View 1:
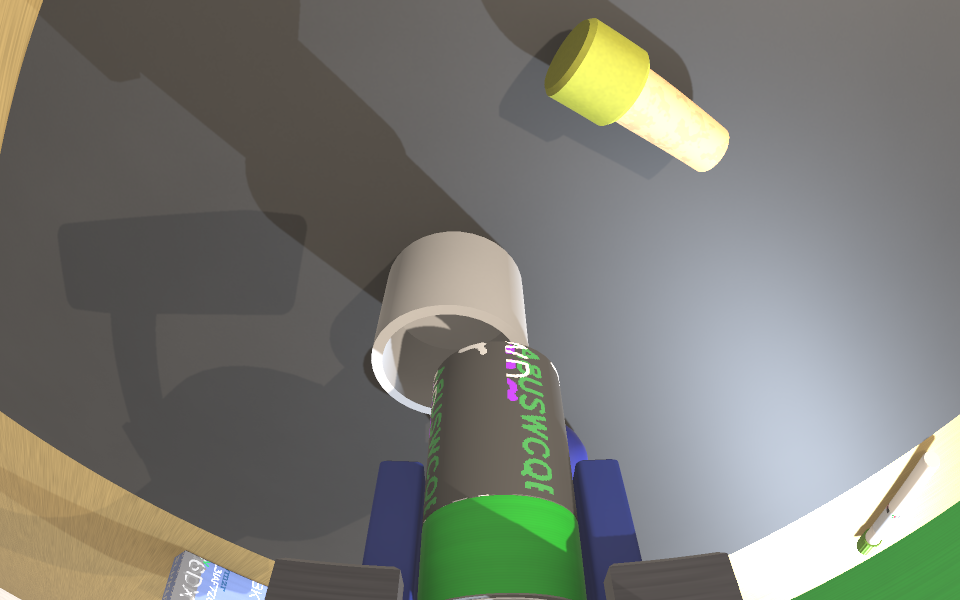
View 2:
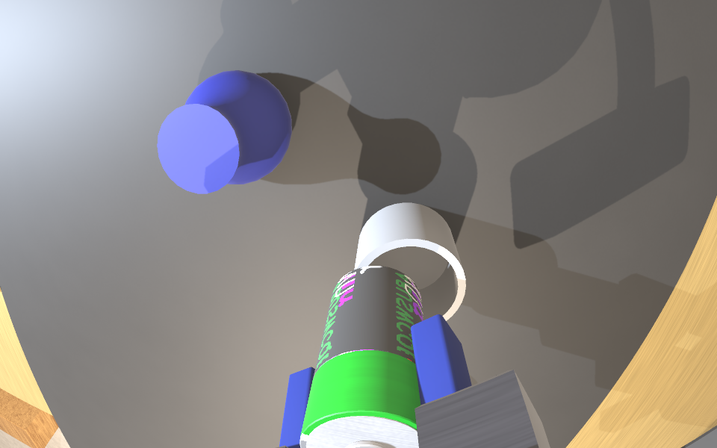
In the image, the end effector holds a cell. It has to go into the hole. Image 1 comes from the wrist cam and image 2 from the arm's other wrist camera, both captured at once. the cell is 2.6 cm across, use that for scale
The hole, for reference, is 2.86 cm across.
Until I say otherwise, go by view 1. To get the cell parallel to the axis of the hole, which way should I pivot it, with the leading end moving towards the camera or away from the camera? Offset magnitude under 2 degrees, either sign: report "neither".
neither
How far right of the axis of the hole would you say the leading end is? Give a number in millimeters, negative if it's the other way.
9.6
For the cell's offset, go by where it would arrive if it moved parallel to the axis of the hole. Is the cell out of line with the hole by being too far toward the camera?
No
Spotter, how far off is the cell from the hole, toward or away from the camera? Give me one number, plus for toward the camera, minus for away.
-2.2 mm
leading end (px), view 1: (496, 385)
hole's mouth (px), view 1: (450, 366)
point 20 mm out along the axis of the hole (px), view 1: (446, 444)
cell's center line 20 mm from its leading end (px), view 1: (498, 466)
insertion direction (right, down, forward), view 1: [0.00, -0.62, 0.78]
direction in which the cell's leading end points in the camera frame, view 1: [0.00, -0.62, 0.78]
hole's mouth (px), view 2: (409, 289)
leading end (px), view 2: (376, 303)
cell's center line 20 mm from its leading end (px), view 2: (373, 350)
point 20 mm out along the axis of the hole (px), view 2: (412, 334)
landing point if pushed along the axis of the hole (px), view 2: (376, 297)
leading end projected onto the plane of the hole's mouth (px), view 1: (496, 374)
